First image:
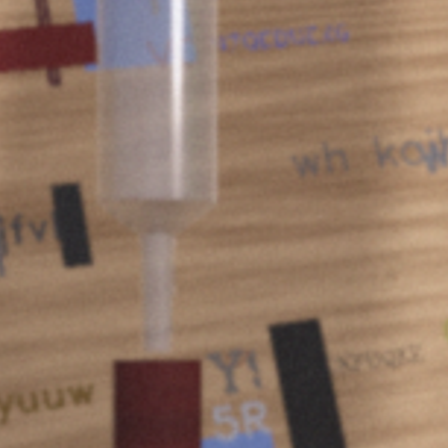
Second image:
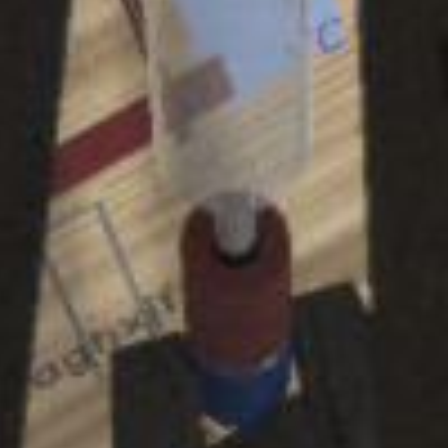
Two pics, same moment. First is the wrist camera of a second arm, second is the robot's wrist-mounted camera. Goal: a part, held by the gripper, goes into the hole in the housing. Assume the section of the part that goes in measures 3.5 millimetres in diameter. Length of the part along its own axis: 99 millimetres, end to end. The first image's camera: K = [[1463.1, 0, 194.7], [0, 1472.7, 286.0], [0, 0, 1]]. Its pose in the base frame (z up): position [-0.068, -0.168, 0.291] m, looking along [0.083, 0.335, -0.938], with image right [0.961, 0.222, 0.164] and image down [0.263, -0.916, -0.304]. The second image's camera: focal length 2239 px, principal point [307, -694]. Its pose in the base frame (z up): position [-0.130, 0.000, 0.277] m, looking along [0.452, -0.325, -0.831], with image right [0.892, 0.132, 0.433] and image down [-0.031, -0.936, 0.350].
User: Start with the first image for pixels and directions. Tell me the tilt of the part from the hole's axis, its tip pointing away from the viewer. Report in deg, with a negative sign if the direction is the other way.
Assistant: 0
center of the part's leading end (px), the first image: [157, 351]
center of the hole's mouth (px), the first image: [157, 359]
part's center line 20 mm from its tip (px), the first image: [157, 146]
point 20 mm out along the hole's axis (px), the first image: [157, 154]
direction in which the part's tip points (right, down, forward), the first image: [0.00, 1.00, -0.04]
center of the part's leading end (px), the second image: [235, 237]
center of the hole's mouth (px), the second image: [235, 242]
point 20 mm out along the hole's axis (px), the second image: [231, 105]
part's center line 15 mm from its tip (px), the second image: [232, 135]
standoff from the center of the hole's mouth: 1 mm
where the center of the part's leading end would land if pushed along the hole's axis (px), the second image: [235, 242]
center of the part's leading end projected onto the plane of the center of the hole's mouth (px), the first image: [157, 359]
